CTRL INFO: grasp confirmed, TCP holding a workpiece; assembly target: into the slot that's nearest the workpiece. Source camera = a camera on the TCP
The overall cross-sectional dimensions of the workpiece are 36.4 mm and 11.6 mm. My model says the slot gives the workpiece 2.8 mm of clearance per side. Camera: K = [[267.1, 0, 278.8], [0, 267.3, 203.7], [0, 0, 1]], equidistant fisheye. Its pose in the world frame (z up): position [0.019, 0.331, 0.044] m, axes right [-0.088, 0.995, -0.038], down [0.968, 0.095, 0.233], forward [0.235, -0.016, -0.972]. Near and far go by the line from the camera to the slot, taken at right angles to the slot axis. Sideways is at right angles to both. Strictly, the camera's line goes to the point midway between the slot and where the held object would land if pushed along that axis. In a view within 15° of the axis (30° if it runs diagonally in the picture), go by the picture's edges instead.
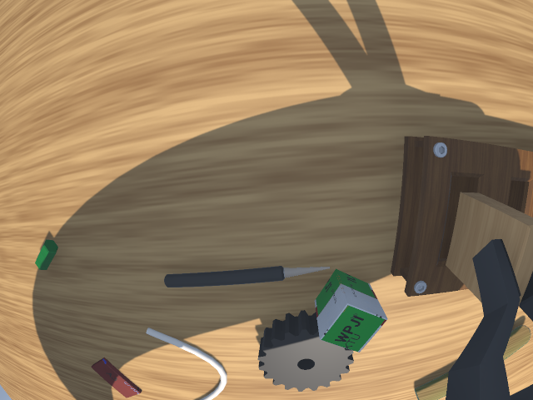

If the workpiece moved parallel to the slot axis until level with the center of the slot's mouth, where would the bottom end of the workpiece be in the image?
(460, 228)

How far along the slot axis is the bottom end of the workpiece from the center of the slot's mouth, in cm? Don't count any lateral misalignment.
0.10 cm

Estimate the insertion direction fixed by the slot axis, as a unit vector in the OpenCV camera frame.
[0.04, -0.23, 0.97]

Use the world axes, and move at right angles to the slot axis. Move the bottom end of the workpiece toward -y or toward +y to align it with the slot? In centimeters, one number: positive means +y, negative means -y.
-0.02

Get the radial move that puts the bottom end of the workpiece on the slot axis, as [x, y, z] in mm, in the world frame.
[-3.7, -0.2, 0.0]

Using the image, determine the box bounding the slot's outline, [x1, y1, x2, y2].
[440, 176, 481, 263]

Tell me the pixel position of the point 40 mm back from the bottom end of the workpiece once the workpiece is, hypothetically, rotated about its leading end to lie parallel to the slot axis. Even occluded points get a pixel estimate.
(517, 263)

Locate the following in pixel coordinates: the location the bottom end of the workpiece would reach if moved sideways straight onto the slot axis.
(463, 222)

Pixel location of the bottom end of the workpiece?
(461, 229)

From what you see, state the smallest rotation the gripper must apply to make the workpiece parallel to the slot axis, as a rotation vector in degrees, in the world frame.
[0, -3, 0]

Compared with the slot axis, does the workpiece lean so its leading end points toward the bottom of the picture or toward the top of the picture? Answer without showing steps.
Up

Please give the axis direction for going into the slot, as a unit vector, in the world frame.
[0.00, 0.00, -1.00]

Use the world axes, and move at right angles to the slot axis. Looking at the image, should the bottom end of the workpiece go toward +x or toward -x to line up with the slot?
-x

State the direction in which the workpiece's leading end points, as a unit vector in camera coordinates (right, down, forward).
[0.04, -0.28, 0.96]

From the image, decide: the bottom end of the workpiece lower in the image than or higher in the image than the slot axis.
Lower

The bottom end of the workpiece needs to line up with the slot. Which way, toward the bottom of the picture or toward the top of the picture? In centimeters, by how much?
Up, 0.34 cm
